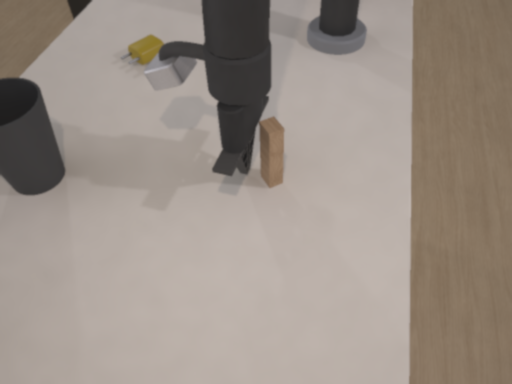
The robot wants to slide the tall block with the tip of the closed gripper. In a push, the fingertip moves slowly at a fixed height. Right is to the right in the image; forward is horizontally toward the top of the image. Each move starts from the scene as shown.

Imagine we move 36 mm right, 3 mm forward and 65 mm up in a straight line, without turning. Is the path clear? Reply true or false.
false

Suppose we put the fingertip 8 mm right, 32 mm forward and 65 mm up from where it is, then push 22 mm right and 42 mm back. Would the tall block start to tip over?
Yes.
